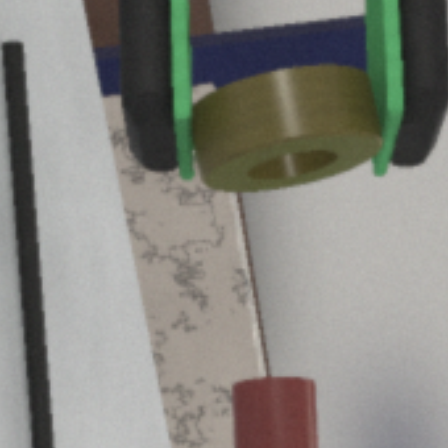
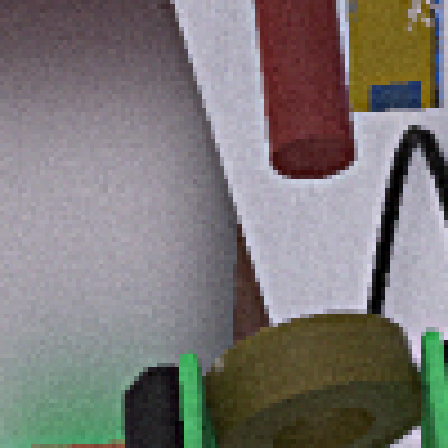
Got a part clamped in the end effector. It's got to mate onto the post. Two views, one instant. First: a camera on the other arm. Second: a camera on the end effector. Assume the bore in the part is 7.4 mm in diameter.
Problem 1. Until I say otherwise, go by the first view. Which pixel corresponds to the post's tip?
[273, 384]
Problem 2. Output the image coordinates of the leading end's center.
[292, 165]
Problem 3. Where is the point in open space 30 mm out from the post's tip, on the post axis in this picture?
[256, 20]
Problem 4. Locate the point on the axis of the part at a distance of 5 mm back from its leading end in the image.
[280, 104]
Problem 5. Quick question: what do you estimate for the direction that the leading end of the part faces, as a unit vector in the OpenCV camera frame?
[0.20, 0.98, -0.04]
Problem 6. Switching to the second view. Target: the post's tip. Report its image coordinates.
[313, 158]
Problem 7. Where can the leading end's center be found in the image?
[304, 362]
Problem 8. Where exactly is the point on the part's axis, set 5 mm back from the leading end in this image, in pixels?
[322, 426]
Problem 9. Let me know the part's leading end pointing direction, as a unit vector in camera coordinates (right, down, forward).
[-0.24, -0.85, 0.48]
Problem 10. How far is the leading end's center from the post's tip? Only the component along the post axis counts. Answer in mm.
17.3 mm
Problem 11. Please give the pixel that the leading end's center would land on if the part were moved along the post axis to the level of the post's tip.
[282, 150]
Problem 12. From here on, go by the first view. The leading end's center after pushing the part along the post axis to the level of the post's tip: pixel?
[303, 379]
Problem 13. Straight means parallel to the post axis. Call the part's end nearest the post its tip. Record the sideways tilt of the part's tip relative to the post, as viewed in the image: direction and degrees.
Right, 8.7°
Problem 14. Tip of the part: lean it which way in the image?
Left
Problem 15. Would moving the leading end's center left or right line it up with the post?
Left
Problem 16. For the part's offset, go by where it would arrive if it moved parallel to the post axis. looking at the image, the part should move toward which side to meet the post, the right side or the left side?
the left side
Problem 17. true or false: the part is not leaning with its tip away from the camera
false
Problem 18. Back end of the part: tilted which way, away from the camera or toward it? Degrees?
Toward the camera, 3.6°
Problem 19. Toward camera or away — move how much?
1.6 mm away from the camera.
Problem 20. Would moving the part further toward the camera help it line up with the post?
No
